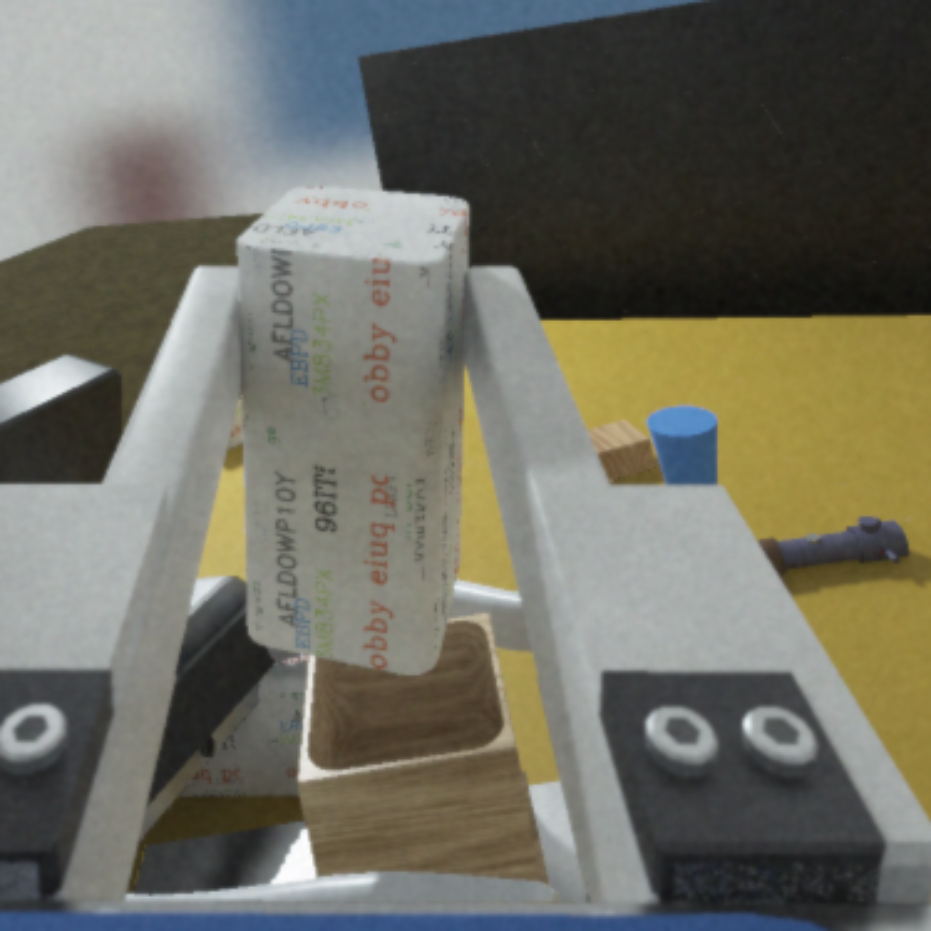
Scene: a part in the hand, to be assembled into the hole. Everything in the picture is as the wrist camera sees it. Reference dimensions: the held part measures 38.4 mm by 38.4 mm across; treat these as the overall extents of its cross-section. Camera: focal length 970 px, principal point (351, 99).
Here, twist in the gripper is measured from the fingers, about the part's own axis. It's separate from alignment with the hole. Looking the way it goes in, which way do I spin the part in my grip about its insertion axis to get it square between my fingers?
Counterclockwise
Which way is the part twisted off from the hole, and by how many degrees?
Clockwise, 15°
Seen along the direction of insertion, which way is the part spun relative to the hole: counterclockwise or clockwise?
It's spun clockwise.
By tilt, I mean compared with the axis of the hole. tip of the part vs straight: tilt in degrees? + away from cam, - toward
+8°
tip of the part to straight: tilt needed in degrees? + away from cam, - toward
-8°
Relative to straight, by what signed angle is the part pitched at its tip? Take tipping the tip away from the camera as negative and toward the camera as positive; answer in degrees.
-8°
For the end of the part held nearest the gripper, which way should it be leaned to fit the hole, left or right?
left
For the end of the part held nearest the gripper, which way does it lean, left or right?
right
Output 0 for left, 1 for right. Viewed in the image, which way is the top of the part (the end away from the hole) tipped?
1
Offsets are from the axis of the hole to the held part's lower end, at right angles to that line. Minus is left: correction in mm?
5.5 mm
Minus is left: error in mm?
-5.5 mm
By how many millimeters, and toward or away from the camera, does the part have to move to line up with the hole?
9.1 mm away from the camera.
